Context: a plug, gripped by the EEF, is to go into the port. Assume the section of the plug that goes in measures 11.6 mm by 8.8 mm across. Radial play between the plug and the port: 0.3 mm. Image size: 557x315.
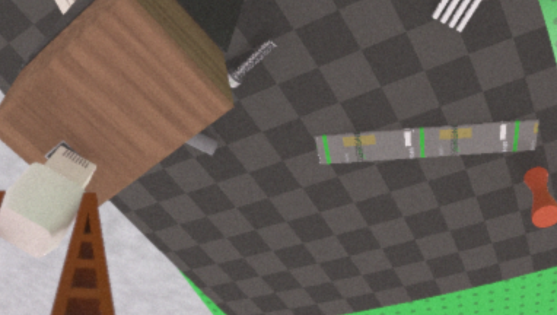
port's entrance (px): (70, 162)
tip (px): (74, 163)
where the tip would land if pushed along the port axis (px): (75, 161)
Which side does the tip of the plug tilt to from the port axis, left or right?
right
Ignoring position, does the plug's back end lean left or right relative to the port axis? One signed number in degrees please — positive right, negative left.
-12
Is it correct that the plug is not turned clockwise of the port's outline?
Yes
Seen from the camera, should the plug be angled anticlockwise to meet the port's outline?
No
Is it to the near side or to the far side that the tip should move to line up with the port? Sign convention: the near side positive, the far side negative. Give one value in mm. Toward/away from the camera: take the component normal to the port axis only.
-1
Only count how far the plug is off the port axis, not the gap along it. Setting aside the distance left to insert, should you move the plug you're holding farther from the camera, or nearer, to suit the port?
Farther
